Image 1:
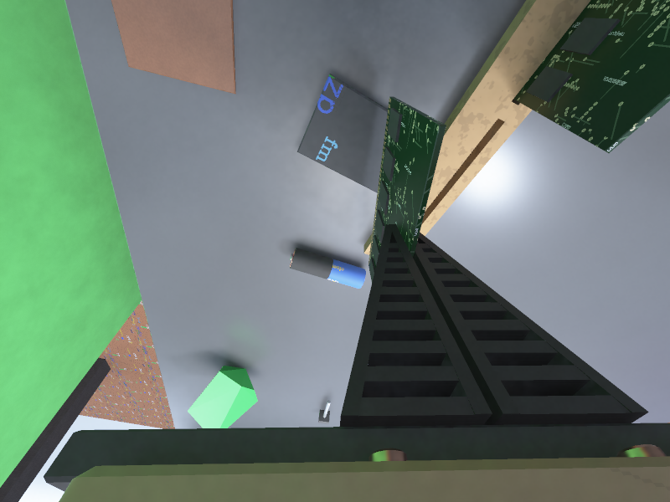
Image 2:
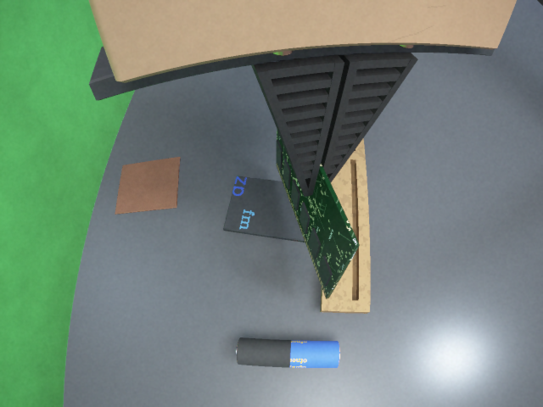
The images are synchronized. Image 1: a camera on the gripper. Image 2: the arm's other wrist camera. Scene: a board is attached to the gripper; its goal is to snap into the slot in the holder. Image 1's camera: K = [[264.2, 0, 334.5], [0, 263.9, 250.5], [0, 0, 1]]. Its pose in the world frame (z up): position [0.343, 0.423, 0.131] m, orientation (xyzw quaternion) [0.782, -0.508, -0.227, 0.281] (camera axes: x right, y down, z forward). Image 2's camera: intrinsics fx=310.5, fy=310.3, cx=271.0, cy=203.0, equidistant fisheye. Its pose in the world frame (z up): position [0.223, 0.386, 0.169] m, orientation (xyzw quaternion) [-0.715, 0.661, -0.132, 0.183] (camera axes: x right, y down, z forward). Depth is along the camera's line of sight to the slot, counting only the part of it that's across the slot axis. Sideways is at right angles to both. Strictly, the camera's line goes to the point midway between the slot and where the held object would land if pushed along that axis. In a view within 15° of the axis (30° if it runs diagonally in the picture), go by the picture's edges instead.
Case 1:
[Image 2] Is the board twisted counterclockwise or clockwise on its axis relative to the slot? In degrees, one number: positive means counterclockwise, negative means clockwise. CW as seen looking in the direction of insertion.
21
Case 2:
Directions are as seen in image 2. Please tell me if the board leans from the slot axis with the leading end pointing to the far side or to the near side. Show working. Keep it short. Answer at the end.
If it were straight, the board would be seen about 22° from end-on
It's seen about 30° from end-on
Its back end leans 30 - 22 = 8° to the far side, so its leading end points to the near side
Answer: Near side
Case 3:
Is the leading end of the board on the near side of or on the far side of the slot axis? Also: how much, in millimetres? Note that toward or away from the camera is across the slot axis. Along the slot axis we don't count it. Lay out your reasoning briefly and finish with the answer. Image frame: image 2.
Image 2: leading end at (299, 224), slot at (355, 223)
Image 1: leading end at (378, 196), slot at (436, 201)
Let g be the gap along the axis, d the offset away from image 2's camera, and s the offset to the right in image 2
s ≈ -29.1 mm
In image 2 it looks -13.9 mm out along the axis: 0.42 g + 0.89 d + 0.17 s = -13.9
In image 1 it looks -13.4 mm out along the axis: 0.57 g - 0.3 d + 0.76 s = -13.4
Solving: g = 8.0 mm, d = -13.8 mm
Answer: Near side, 13.8 mm
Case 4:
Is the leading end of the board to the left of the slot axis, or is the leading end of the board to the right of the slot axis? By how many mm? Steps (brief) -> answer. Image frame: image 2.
Leading end at (299, 224), slot at (355, 223)
Gap along the axis ≈ 8.0 mm
Pushed straight in, it lands at (299, 230)
Its miss has a component of 51.8 px left
Scale that way ≈ 1.78 px/mm
Offset = 51.8 / 1.78 = 29.1 mm
Answer: Left, 29.1 mm
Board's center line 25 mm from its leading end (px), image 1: (387, 221)
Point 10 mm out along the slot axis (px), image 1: (440, 212)
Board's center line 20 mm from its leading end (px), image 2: (303, 203)
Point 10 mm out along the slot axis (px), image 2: (359, 216)
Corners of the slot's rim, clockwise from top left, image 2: (350, 159), (355, 160), (358, 300), (352, 300)
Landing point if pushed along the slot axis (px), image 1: (377, 188)
